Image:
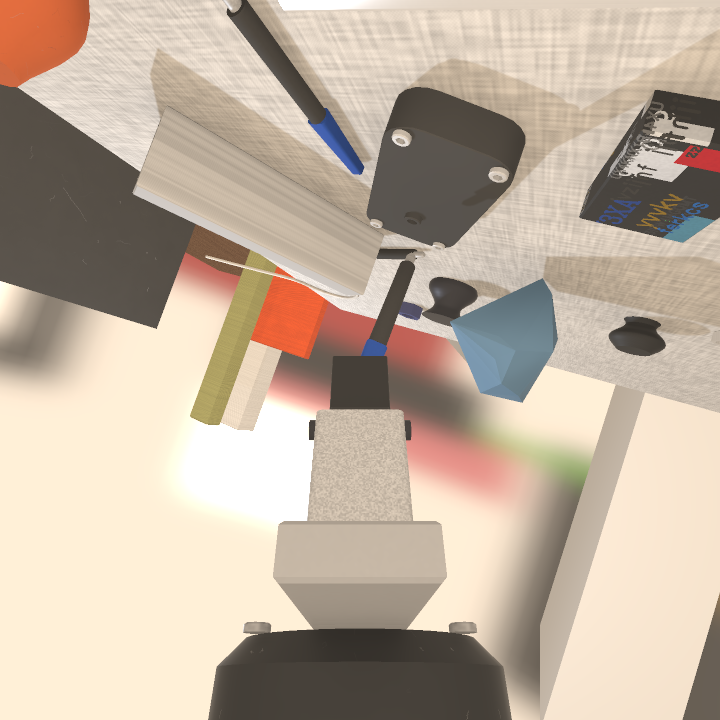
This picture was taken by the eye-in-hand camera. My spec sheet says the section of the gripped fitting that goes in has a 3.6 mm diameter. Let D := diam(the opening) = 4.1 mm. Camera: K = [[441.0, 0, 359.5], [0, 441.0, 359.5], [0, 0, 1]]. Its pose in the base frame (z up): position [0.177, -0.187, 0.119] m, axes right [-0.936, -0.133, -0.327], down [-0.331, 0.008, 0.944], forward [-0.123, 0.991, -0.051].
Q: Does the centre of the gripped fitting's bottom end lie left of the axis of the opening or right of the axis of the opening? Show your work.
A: Leading end at [412, 255], opening at [412, 222]
Gap along the axis ≈ 14.7 mm
Pushed straight in, it lands at [424, 219]
Its miss has a component of 10.7 px right
Scale that way ≈ 2.55 px/mm
Offset = 10.7 / 2.55 = 4.2 mm
So: right
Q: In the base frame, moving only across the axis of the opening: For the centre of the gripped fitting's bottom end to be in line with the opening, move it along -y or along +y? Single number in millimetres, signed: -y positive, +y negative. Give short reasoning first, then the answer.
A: Move right ≈ -4.2 mm, along [-0.99, -0.14, 0.00]
Move farther from the camera ≈ 6.4 mm, along [-0.14, 0.99, 0.00]
y: -4.2 × -0.14 + 6.4 × 0.99 = 6.9 mm
So: -6.9
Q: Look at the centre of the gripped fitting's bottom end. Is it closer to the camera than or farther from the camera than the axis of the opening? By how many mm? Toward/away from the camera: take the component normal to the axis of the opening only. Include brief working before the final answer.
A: Leading end at [412, 255], opening at [412, 222]
Gap along the axis ≈ 14.7 mm
Pushed straight in, it lands at [424, 219]
Its miss has a component of 6.4 px closer to the camera
Scale that way ≈ 1.0 px/mm
Offset = 6.4 / 1.0 = 6.4 mm
So: closer, 6.4 mm
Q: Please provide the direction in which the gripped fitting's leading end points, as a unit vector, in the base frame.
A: [-0.11, 0.52, -0.85]
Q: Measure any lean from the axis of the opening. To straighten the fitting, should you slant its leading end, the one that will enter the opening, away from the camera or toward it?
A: toward
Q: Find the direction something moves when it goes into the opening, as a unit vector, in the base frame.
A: [0.00, 0.00, -1.00]
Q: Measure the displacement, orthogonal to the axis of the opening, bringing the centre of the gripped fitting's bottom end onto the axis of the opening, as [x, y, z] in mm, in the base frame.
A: [3.2, 7.0, 0.0]
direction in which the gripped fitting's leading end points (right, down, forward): [0.31, -0.76, 0.57]
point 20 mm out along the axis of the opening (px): [395, 268]
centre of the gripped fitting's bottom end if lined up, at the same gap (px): [400, 256]
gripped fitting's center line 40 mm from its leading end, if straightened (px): [378, 353]
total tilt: 32°
